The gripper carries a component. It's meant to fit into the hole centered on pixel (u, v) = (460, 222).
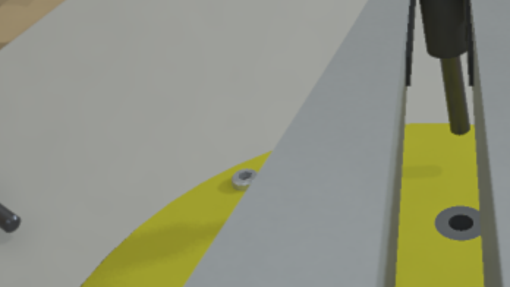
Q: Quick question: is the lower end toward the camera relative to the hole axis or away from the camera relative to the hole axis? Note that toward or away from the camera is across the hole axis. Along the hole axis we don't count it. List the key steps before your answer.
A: Lower end at [460, 131], hole at [460, 222]
Gap along the axis ≈ 8.3 mm
Pushed straight in, it lands at [460, 169]
Its miss has a component of 53.6 px away from the camera
Scale that way ≈ 3.34 px/mm
Offset = 53.6 / 3.34 = 16.0 mm
Final answer: away
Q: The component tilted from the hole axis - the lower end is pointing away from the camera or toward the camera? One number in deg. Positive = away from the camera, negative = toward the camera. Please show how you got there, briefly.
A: If it were straight, the component would be seen about 58° from end-on
It's seen about 58° from end-on
Its tail end leans 58 - 58 = 0°
Final answer: 0
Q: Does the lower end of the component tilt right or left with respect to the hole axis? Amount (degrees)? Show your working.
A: Lower end at [460, 131]
20 mm back along its center line: [447, 38]
If it were straight, that would be at [461, 37]
The difference has a component of 14.3 px left
At about 5.38 px/mm, that's 14.3 / 5.38 = 2.7 mm
Its tail end leans asin(2.7 / 20) = 8° that way, so its lower end points right
Final answer: right, 8 degrees
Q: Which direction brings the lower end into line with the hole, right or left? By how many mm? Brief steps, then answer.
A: Lower end at [460, 131], hole at [460, 222]
Gap along the axis ≈ 8.3 mm
Pushed straight in, it lands at [460, 169]
Its miss has a component of 0.9 px left
Scale that way ≈ 5.36 px/mm
Offset = 0.9 / 5.36 = 0.2 mm
Final answer: right, 0.2 mm
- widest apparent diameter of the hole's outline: 25 px
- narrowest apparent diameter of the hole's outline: 17 px
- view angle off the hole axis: 52 degrees
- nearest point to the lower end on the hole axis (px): [461, 182]
